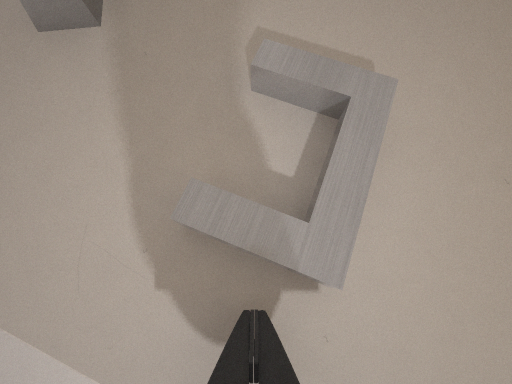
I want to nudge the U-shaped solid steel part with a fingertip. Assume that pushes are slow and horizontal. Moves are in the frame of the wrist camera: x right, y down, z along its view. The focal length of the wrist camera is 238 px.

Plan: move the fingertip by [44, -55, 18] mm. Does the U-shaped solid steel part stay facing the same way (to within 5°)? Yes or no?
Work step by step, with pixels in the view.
The push goes from [254, 318] to [321, 220].
In the view, it goes mostly up.
The center of mass is at [309, 157].
The push's line passes right of the center of mass.
Pushing up, right of the center of mass, turns it counterclockwise.
Answer: No

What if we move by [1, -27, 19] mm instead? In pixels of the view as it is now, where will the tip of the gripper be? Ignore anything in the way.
[256, 263]

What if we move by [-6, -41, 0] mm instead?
[244, 247]

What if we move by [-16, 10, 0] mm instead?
[225, 335]

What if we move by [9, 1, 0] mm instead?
[269, 321]
